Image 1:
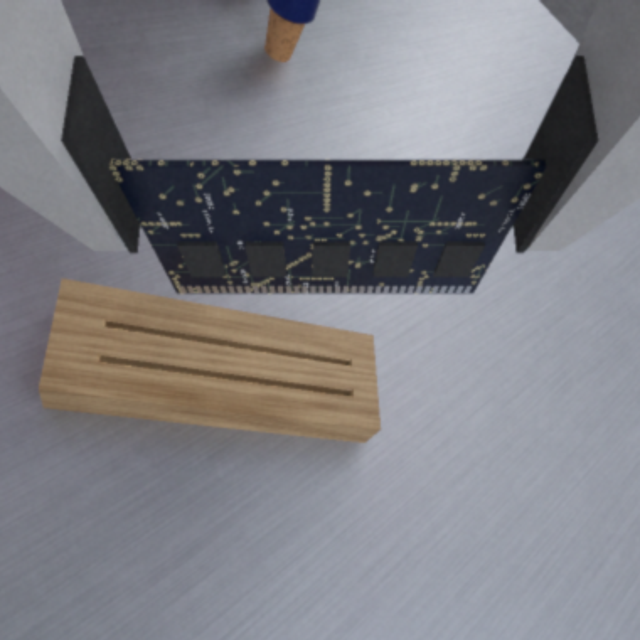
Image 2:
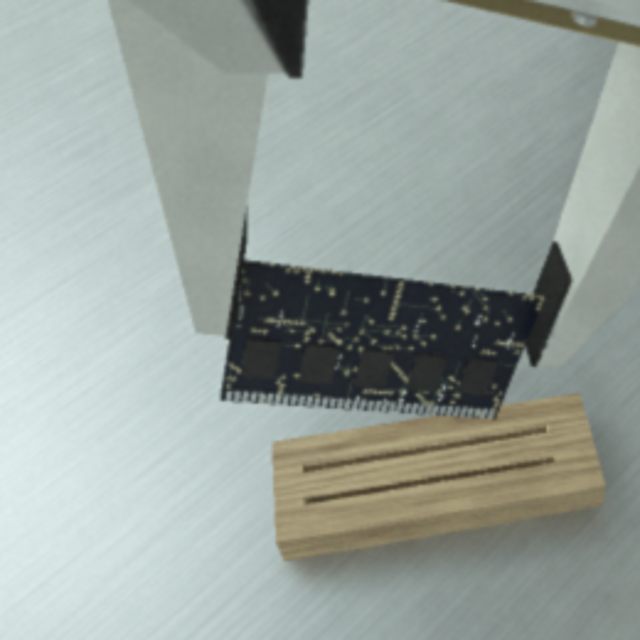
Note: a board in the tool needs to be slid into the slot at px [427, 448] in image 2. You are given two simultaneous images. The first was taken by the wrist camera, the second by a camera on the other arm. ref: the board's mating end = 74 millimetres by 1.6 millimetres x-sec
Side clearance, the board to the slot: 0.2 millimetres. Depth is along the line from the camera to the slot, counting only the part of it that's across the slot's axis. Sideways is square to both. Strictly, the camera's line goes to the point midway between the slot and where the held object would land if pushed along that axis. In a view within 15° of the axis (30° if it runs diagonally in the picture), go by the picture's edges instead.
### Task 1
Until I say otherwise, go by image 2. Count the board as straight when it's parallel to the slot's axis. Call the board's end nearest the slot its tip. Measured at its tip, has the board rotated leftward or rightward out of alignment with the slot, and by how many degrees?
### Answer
Leftward, 20.4°
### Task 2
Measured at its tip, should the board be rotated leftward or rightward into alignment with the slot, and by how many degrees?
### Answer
Rightward, 20.4°
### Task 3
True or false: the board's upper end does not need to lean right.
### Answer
true
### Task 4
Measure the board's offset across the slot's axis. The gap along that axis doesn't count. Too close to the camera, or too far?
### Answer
Too close.
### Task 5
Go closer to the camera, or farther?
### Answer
Farther.
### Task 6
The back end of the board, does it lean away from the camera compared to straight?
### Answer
Yes
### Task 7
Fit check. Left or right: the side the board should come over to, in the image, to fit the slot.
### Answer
Right
